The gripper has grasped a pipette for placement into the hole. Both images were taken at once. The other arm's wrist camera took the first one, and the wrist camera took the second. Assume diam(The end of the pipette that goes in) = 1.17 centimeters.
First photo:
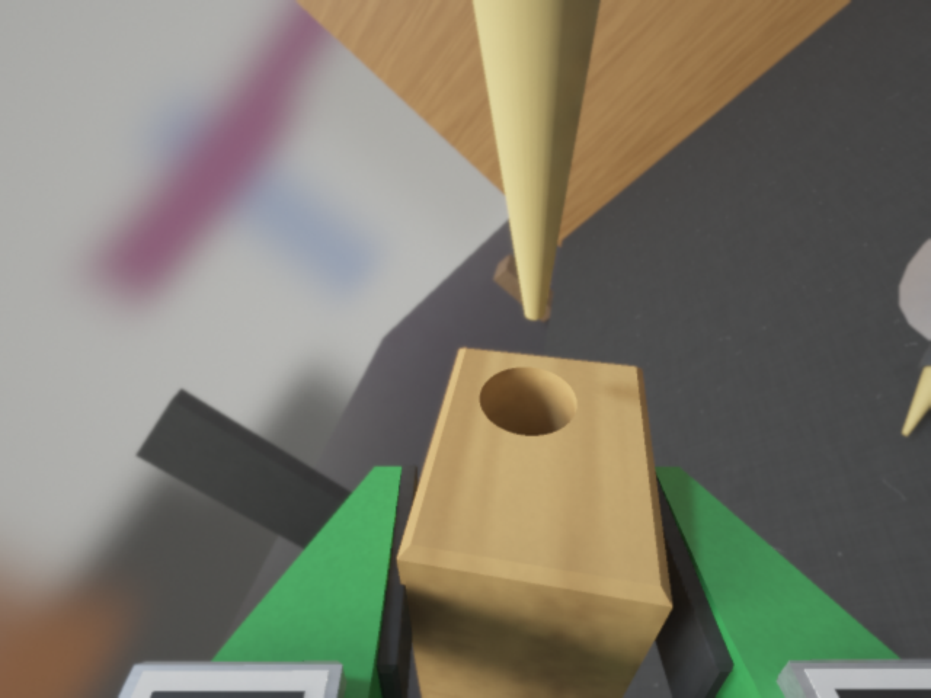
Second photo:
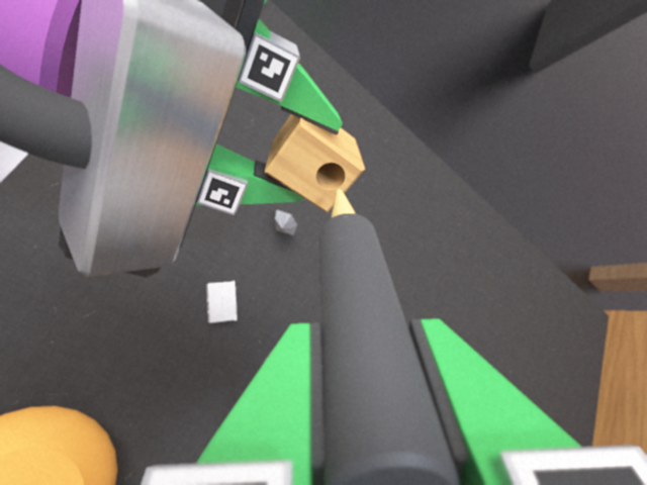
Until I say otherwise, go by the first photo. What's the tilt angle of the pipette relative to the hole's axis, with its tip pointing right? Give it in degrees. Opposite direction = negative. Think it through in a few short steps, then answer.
Tip at [535, 313]
20 mm back along its center line: [536, 145]
If it were straight, that would be at [551, 140]
The difference has a component of 15.0 px left
At about 10.74 px/mm, that's 15.0 / 10.74 = 1.4 mm
Its rear end leans asin(1.4 / 20) = 4° that way, so its tip points right
Answer: 4
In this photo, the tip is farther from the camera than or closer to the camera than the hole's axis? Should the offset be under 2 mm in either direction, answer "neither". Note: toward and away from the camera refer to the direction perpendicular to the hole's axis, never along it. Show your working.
The first photo: tip at [535, 313], hole at [527, 399]
The second photo: tip at [339, 192], hole at [330, 176]
Let g be the gap along the axis, d the offset away from the first photo's camera, and s the offset to the right in the first photo
s ≈ -0.1 mm
In the first photo it looks 10.2 mm out along the axis: 0.71 g + 0.7 d = 10.2
In the second photo it looks 2.5 mm across the axis (right is positive): 0.73 d - 0.69 s = 2.5
Solving: g = 11.1 mm, d = 3.3 mm
Answer: Farther
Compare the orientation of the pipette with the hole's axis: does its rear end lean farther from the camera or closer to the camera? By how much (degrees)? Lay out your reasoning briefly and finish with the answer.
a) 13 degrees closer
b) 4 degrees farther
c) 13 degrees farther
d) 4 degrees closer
If it were straight, the pipette would be seen about 55° from end-on
It's seen about 51° from end-on
Its rear end leans 55 - 51 = 4° closer to the camera, so its tip points farther from the camera
Answer: d
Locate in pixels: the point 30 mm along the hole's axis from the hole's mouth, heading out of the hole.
[550, 164]
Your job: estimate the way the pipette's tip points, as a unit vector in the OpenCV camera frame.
[0.09, 0.73, 0.67]
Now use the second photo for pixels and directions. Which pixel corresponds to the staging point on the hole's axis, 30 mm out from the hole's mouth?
[335, 210]
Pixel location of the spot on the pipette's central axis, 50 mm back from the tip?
[350, 256]
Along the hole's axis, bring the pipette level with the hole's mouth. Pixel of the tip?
[337, 180]
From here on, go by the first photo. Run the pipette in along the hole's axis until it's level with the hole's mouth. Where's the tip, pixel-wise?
[528, 381]
